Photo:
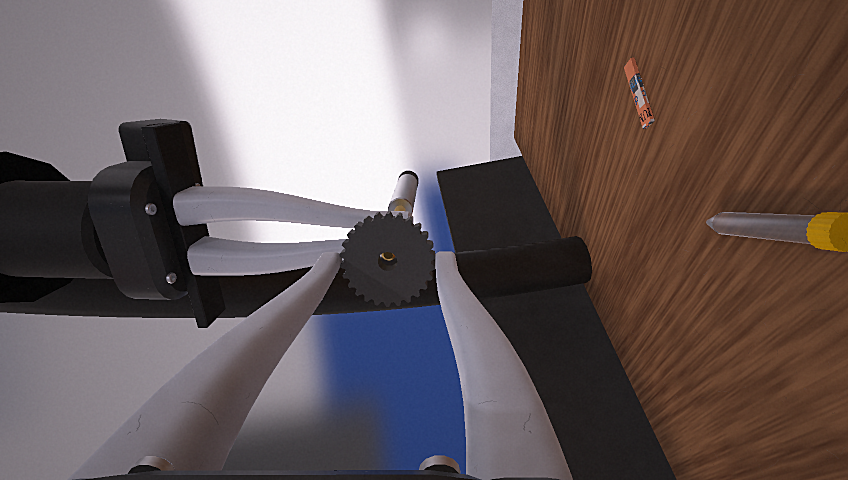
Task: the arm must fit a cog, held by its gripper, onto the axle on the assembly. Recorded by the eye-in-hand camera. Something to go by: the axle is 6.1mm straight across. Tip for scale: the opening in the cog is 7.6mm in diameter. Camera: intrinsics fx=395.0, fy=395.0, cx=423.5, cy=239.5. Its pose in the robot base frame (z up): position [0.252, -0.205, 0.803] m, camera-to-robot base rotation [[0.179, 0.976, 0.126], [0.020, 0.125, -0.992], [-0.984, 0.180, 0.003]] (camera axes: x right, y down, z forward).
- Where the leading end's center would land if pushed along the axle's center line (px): (390, 252)
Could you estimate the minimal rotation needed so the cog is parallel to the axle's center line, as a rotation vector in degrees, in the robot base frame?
[3, 0, -10]
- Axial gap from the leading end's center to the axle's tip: 4 mm
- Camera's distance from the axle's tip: 16.7 cm
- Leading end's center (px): (389, 256)
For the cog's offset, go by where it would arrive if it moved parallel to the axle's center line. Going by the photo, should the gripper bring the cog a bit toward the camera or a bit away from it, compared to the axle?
A bit away from the camera, 1 mm.
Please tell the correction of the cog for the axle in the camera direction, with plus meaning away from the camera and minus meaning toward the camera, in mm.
+1 mm
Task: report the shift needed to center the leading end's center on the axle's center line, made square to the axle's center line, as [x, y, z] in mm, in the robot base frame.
[0.7, -0.3, 1.1]
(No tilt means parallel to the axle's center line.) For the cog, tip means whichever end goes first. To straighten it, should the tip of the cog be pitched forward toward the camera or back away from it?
The tip should be pitched forward toward the camera.
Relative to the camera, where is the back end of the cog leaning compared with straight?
Toward the camera
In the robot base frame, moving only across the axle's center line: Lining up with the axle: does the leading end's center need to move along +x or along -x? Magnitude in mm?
+x, 1 mm
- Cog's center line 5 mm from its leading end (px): (388, 259)
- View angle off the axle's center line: 26.2°
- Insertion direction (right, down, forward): [0.03, -0.39, 0.92]
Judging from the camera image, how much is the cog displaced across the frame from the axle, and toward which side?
1 mm toward the right
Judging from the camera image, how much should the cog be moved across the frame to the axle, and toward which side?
1 mm toward the left
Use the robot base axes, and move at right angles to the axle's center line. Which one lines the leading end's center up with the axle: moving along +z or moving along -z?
+z
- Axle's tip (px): (388, 255)
